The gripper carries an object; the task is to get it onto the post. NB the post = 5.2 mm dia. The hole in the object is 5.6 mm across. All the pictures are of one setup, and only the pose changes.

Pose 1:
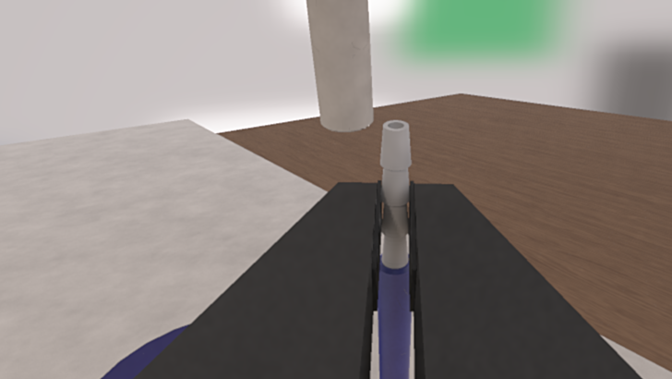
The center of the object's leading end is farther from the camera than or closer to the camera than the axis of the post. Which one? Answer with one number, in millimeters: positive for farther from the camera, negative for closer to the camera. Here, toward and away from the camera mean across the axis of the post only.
-0.5

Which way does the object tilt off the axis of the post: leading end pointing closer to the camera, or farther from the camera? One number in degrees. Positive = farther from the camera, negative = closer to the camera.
1

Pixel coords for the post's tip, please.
(395, 125)

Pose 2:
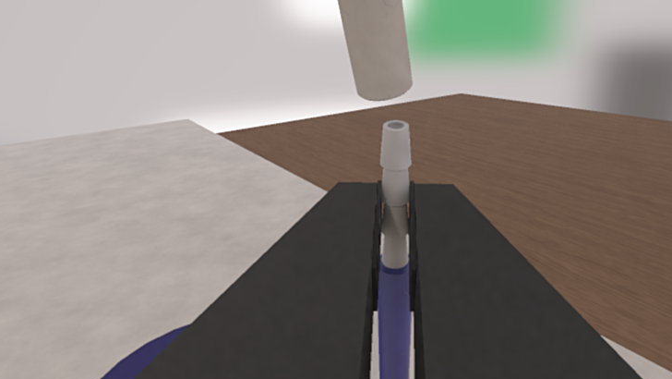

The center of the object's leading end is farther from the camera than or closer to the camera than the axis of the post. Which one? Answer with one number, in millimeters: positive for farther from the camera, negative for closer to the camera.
-2.2

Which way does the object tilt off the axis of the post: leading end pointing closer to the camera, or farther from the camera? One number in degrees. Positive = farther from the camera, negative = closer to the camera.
5

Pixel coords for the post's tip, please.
(395, 125)

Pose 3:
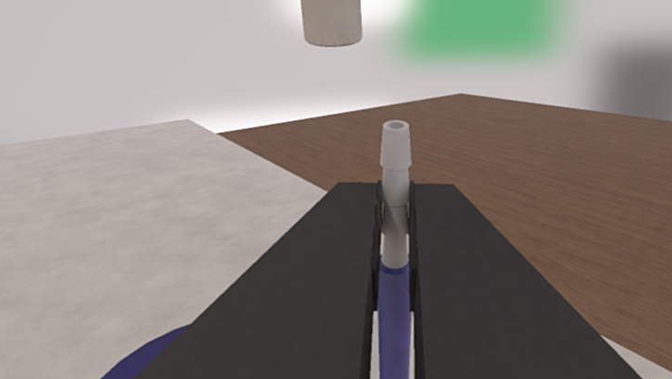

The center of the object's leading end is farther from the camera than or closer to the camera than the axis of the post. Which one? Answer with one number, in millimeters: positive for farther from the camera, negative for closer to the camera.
1.2

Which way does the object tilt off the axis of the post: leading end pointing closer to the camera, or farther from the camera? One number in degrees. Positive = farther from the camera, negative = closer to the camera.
0

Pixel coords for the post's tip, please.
(395, 125)

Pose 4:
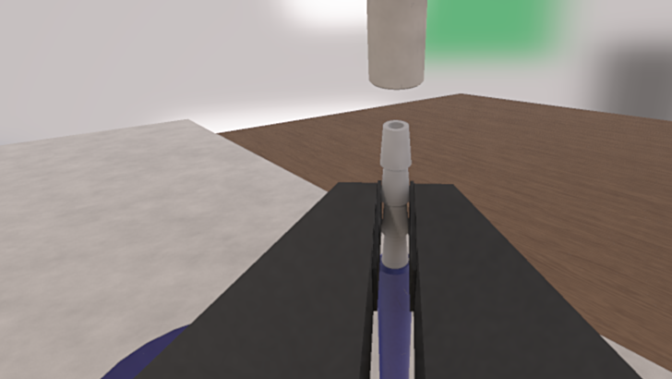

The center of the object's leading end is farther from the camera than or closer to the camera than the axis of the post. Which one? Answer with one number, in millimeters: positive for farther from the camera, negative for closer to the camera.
0.0

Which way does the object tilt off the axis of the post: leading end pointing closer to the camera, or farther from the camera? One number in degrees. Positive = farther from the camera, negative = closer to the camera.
0

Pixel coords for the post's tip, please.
(395, 125)

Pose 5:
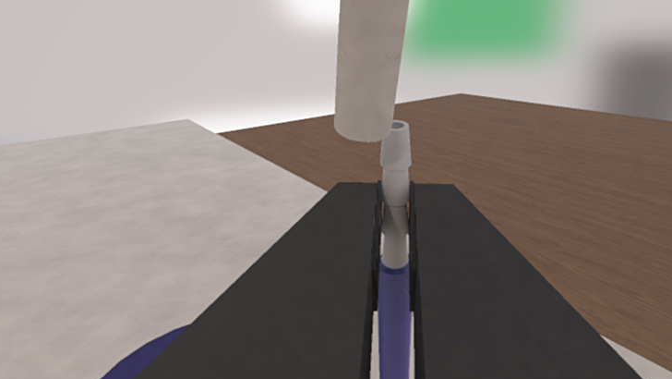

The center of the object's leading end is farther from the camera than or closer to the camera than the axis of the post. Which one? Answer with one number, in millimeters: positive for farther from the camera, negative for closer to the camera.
-6.1

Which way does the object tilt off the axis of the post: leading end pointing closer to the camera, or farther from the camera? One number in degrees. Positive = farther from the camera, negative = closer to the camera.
5

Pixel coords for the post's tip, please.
(395, 125)

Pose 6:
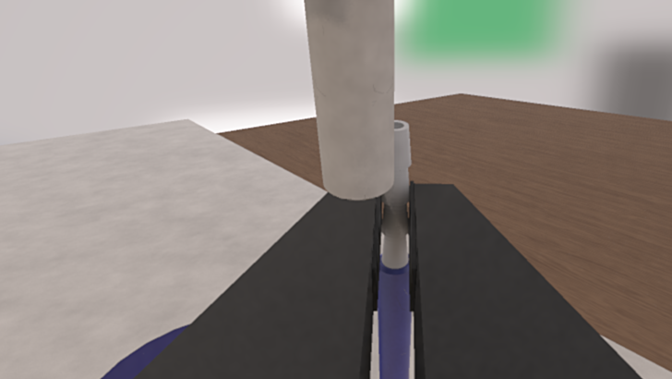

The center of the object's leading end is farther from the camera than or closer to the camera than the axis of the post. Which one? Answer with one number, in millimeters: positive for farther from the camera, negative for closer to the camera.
-21.2

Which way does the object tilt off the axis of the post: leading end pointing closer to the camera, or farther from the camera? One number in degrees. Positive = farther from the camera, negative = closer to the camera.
0

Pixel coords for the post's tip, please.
(395, 125)

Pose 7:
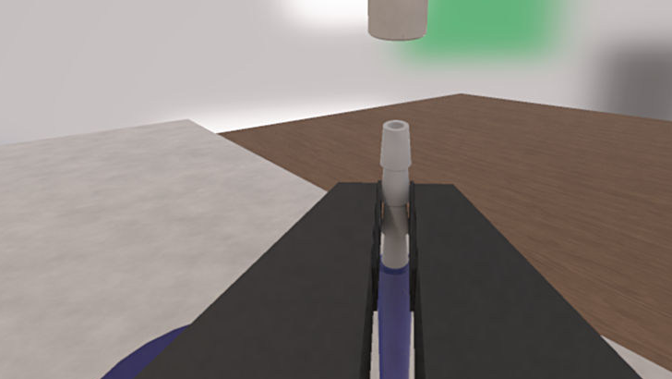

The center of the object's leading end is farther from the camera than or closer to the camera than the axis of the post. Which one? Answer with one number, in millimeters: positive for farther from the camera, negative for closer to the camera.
0.1

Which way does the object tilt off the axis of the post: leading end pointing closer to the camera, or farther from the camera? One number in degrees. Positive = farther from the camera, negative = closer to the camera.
0

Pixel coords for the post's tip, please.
(395, 125)

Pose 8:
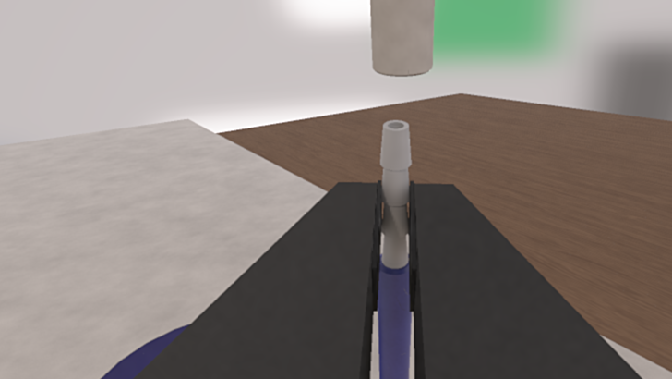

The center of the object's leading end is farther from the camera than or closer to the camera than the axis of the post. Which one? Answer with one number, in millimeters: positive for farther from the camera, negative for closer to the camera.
-4.3

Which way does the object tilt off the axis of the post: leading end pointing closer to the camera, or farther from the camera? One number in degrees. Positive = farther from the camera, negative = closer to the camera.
-3

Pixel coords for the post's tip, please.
(395, 125)
